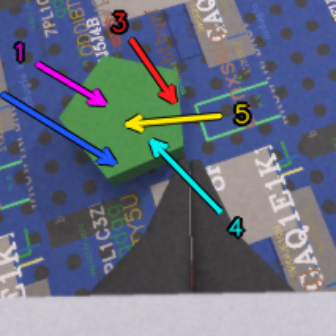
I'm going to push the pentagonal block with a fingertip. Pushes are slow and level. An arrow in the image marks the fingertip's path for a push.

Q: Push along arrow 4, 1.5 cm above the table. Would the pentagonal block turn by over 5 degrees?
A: No
